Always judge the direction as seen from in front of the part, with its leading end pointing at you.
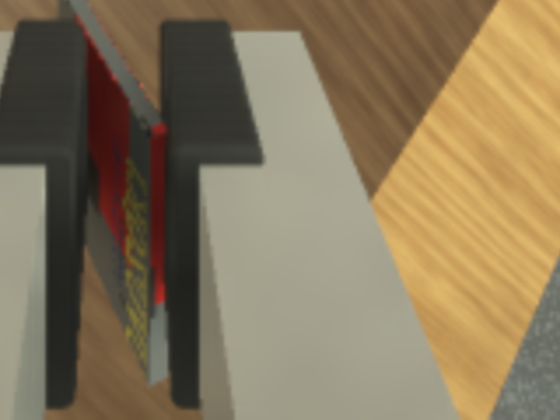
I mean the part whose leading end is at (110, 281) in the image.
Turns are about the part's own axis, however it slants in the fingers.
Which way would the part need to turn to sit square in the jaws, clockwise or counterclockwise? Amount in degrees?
25 degrees counterclockwise

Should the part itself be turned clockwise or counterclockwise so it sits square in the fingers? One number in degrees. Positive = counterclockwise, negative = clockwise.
25
